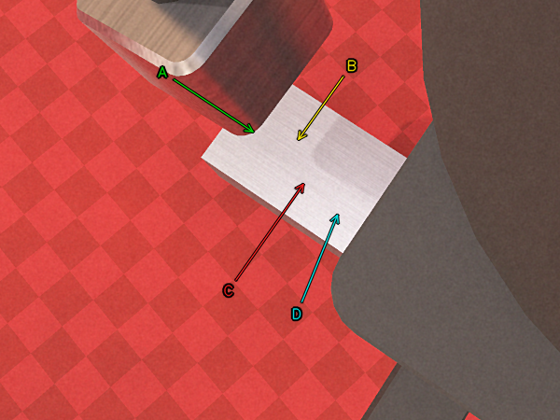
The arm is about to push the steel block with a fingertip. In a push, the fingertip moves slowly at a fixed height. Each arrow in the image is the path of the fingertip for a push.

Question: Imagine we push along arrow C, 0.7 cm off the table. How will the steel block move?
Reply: It slides along with almost no turn.
